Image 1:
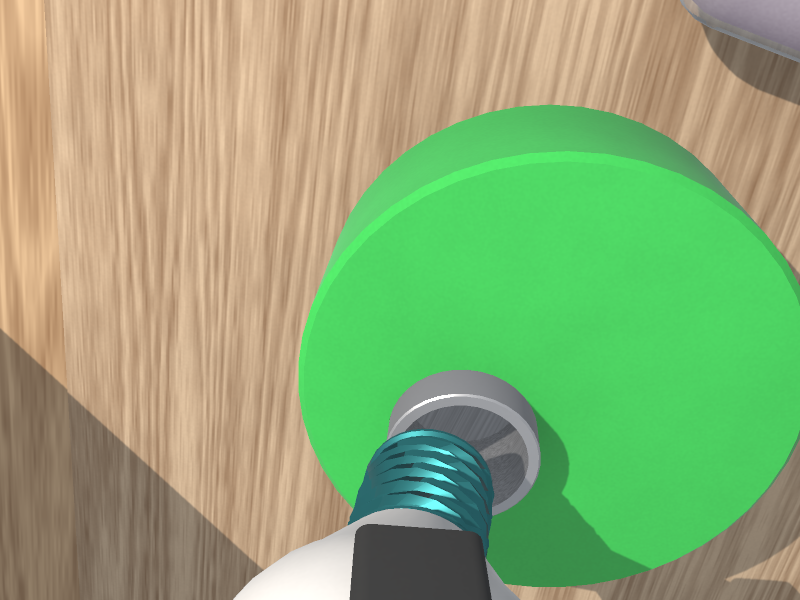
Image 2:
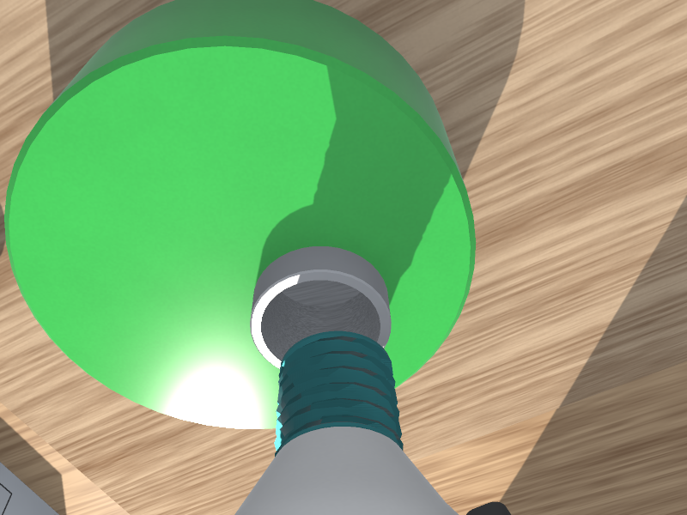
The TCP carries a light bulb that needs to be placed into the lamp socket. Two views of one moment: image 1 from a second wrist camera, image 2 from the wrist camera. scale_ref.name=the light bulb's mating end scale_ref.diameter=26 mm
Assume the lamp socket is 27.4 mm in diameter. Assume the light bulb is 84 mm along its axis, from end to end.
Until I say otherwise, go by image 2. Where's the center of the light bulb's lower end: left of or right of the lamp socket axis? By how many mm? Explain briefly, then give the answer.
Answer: Leading end at (335, 368), lamp socket at (320, 328)
Gap along the axis ≈ 7.5 mm
Pushed straight in, it lands at (335, 346)
Its miss has a component of 14.4 px right
Scale that way ≈ 4.33 px/mm
Offset = 14.4 / 4.33 = 3.3 mm
Final answer: 3.3 mm right

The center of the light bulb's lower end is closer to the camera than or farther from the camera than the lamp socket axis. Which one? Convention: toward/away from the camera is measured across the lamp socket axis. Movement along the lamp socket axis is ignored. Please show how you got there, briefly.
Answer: Image 2: leading end at (335, 368), lamp socket at (320, 328)
Image 1: leading end at (430, 480), lamp socket at (462, 460)
Let g be the gap along the axis, d the offset away from image 2's camera, and s the offset to the right in image 2
s ≈ 3.3 mm
In image 2 it looks 8.8 mm out along the axis: 0.64 g + 0.77 d - 0.01 s = 8.8
In image 1 it looks 4.0 mm out along the axis: 0.6 g - 0.49 d + 0.63 s = 4.0
Solving: g = 7.5 mm, d = 5.2 mm
Final answer: Farther

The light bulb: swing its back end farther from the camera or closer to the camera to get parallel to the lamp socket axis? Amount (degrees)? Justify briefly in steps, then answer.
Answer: If it were straight, the light bulb would be seen about 43° from end-on
It's seen about 48° from end-on
Its back end leans 48 - 43 = 5° farther from the camera, so its leading end points closer to the camera
Final answer: 5 degrees closer
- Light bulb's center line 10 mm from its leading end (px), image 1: (423, 511)
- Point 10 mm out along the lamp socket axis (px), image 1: (461, 491)
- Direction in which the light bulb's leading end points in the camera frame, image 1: [0.17, -0.40, 0.90]
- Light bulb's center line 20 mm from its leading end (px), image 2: (338, 442)
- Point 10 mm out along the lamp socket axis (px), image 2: (320, 358)
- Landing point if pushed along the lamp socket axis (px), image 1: (432, 457)
